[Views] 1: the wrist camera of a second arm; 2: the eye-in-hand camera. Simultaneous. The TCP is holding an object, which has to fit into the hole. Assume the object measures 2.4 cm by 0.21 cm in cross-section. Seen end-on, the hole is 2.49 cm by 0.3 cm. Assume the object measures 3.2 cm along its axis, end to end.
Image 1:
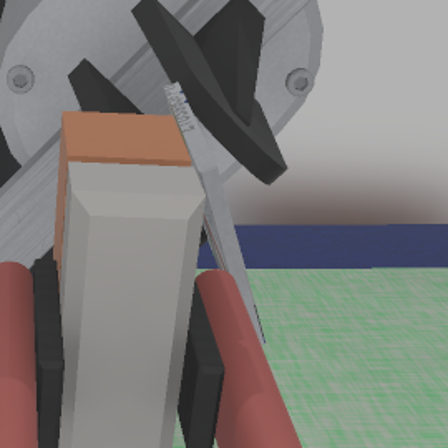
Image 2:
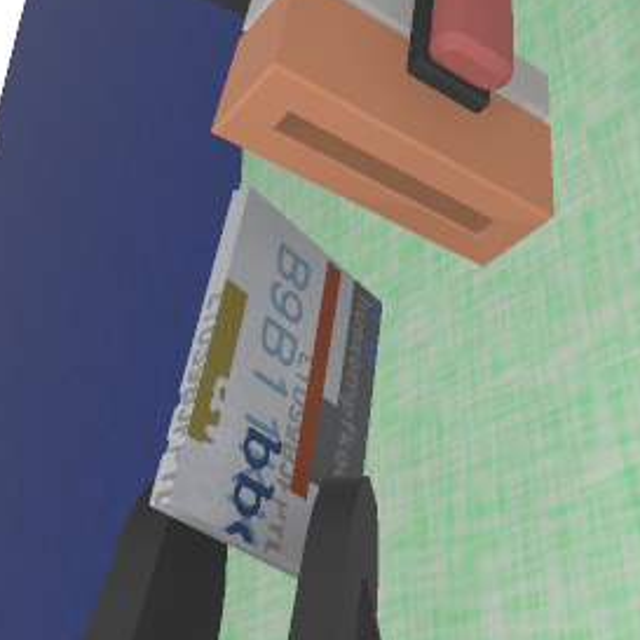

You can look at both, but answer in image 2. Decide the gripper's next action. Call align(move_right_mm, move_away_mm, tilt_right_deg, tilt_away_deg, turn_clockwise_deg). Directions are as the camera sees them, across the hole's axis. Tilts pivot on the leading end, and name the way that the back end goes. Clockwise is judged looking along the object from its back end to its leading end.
align(6.8, -13.3, 0, 0, -22)
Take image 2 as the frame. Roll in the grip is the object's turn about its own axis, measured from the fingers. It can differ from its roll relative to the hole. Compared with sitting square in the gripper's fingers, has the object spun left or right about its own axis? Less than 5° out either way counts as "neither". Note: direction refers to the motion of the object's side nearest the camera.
Left
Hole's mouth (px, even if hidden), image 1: (104, 254)
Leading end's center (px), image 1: (234, 261)
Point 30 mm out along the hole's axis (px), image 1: (88, 160)
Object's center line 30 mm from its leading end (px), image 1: (194, 167)
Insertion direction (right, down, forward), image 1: [0.03, 0.46, -0.89]
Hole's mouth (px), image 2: (390, 179)
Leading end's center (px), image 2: (313, 250)
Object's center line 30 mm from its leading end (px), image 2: (262, 530)
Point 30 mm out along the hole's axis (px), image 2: (356, 471)
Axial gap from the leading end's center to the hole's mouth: 0.0002 m
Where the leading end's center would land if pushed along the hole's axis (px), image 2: (313, 248)
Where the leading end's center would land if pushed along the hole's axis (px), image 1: (234, 262)
